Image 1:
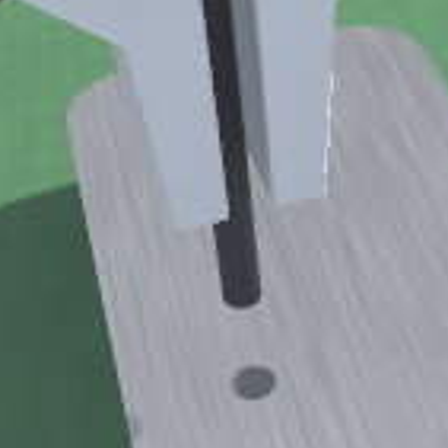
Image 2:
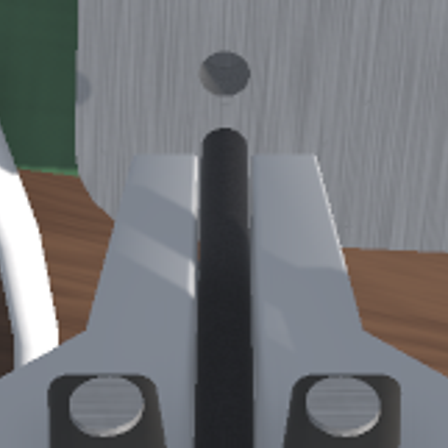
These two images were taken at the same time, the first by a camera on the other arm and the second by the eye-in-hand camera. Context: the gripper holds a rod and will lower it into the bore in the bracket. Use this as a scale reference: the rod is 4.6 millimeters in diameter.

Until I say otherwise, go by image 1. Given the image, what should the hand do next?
It's lined up and straight, so push it straight in.
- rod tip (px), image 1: [242, 294]
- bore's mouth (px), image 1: [253, 382]
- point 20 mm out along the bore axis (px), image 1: [239, 264]
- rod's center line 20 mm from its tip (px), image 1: [225, 157]
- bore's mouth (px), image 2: [224, 74]
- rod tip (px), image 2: [224, 148]
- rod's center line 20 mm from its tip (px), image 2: [224, 277]
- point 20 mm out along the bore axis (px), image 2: [224, 180]
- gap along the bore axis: 14.9 mm
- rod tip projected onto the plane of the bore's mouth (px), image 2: [224, 71]
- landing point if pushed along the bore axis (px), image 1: [252, 380]
